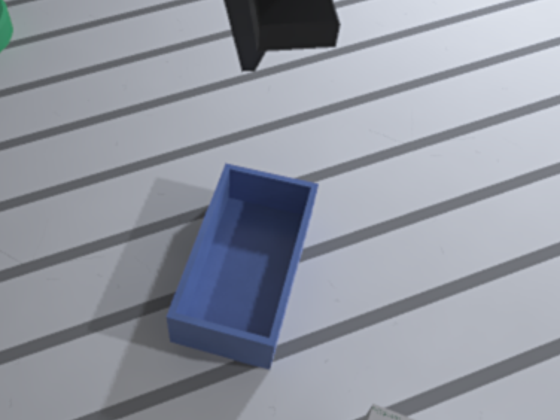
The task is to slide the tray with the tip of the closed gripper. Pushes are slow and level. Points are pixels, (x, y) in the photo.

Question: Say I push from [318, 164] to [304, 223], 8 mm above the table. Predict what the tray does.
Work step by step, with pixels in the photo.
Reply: In the photo, it goes mostly down.
The center of mass is at [246, 264].
The push's line passes right of the center of mass.
Pushing down, right of the center of mass, turns it clockwise.
Answer: It slides, and turns clockwise by about 10° (seen from above).
